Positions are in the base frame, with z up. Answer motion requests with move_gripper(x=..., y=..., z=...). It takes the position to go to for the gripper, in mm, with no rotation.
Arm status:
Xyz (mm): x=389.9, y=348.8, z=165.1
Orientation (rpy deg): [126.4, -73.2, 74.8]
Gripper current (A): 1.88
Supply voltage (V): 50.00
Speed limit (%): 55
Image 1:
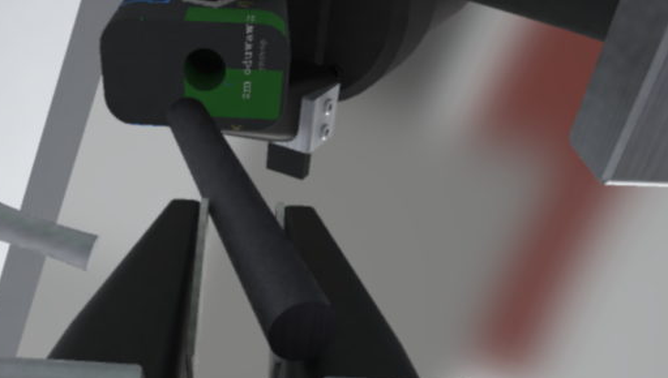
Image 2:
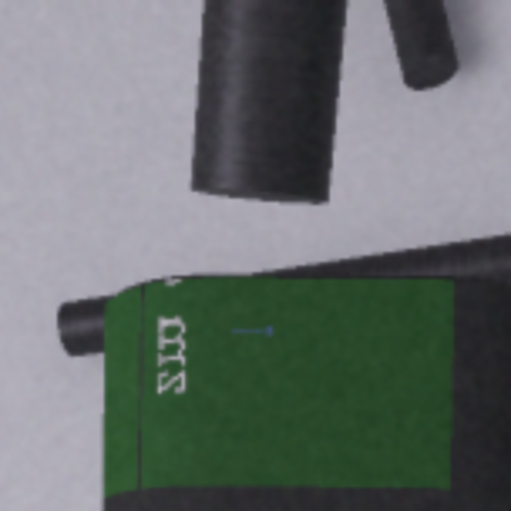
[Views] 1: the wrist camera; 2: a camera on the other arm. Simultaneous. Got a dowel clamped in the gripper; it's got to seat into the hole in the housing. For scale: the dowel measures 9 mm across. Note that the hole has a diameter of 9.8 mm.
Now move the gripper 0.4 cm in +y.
move_gripper(x=389.9, y=352.8, z=165.1)
